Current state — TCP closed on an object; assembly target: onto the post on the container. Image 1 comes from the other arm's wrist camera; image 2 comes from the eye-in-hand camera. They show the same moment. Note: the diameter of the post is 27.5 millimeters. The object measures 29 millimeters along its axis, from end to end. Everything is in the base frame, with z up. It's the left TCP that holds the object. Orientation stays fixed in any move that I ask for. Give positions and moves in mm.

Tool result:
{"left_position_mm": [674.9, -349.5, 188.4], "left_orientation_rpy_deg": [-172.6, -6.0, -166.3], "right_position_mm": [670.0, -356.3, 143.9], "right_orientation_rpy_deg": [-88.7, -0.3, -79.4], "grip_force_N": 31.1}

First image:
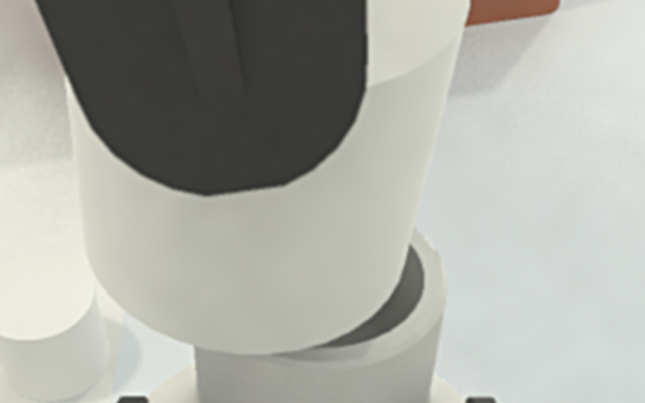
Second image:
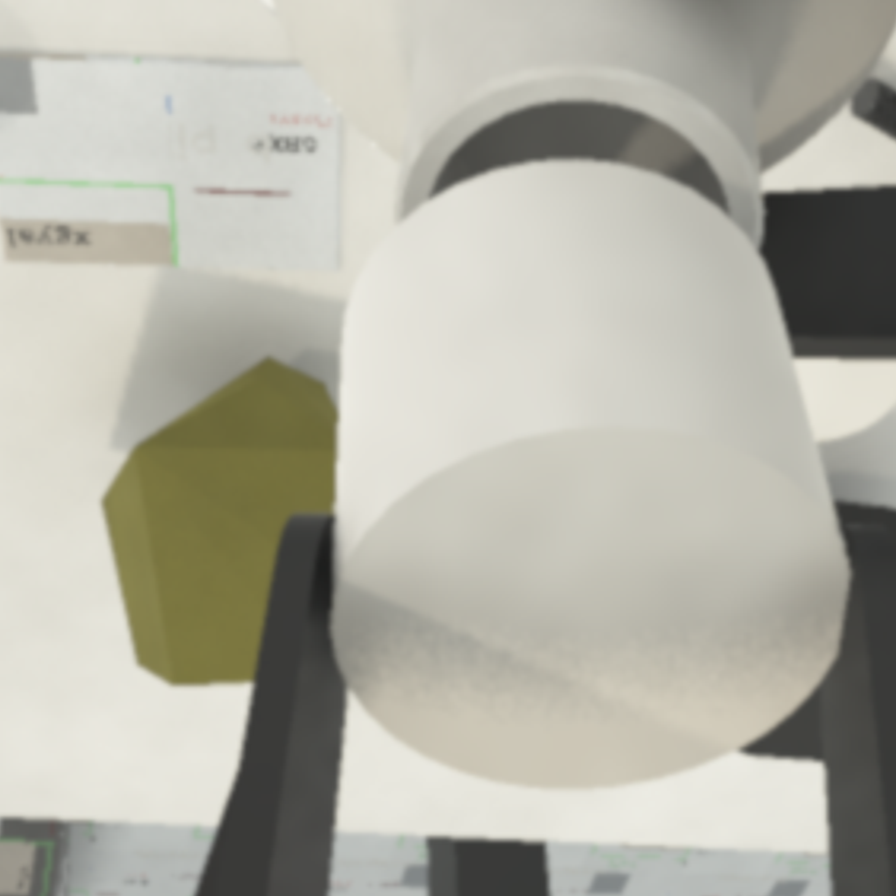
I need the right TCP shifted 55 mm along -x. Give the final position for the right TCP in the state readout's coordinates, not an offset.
[615.0, -356.3, 143.9]
